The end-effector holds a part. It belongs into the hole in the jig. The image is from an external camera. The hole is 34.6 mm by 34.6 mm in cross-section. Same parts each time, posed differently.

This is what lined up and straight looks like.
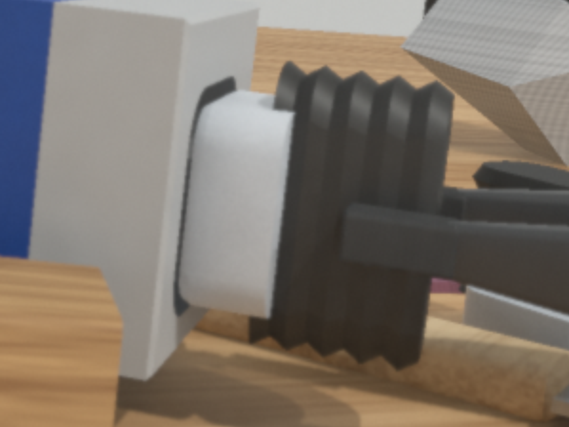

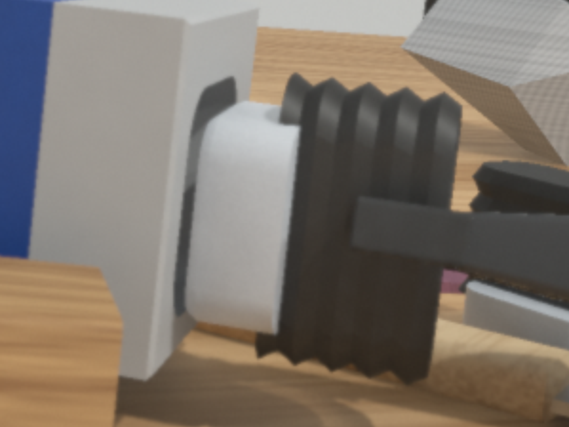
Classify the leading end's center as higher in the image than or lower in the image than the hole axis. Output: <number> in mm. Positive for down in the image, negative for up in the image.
1.9
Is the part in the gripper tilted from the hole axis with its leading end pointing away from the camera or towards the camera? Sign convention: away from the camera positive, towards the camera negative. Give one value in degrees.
0.2
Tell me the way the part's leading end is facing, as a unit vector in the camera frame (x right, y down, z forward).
[-0.96, -0.12, 0.25]
